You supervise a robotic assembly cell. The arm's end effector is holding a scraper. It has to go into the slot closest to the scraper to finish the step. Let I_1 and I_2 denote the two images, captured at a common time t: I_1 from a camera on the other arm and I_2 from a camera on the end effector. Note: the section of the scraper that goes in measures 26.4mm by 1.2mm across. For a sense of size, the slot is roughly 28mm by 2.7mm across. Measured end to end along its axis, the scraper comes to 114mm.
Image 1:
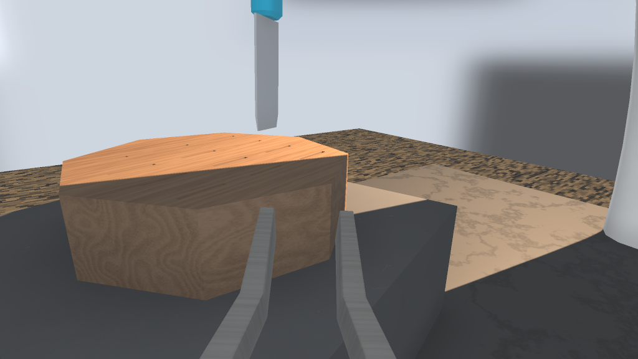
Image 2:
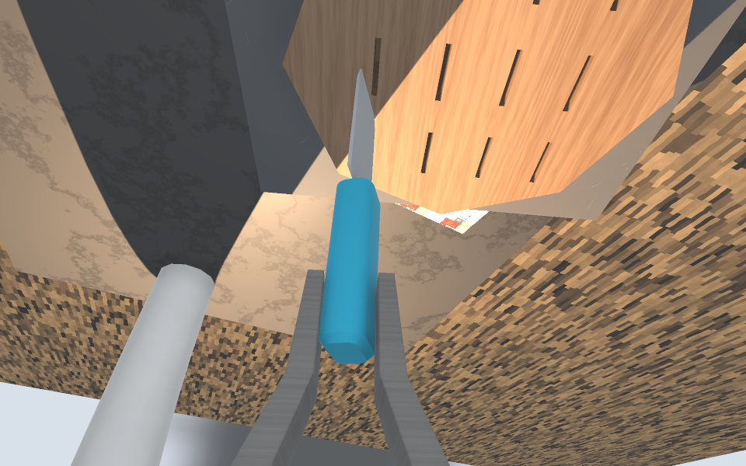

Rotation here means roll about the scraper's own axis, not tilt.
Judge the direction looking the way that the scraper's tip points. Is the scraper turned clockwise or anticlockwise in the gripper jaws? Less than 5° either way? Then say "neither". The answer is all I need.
Anticlockwise

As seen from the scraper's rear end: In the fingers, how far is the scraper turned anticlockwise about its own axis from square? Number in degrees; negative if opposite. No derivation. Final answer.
16.5

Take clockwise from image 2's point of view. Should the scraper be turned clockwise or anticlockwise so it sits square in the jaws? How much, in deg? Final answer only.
Clockwise, 16.5°

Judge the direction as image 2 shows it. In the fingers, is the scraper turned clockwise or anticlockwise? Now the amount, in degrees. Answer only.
Anticlockwise, 16.5°
